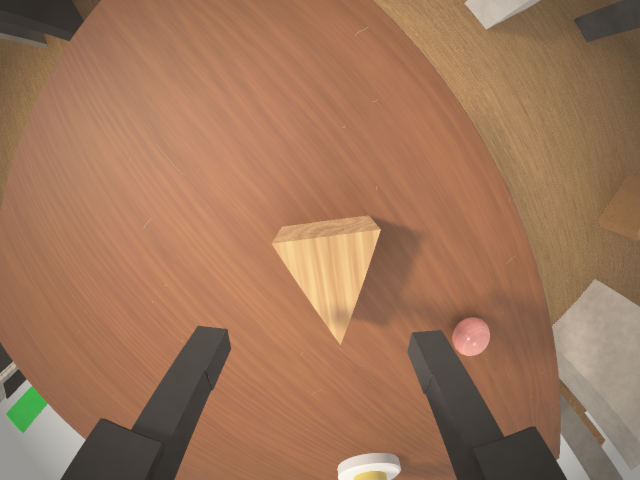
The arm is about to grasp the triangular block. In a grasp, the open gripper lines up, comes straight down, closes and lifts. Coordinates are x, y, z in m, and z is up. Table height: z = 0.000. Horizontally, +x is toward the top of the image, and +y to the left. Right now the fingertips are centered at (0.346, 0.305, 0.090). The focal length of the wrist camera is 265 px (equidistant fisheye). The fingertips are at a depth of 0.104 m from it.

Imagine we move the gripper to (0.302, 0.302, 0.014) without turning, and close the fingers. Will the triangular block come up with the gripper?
Yes
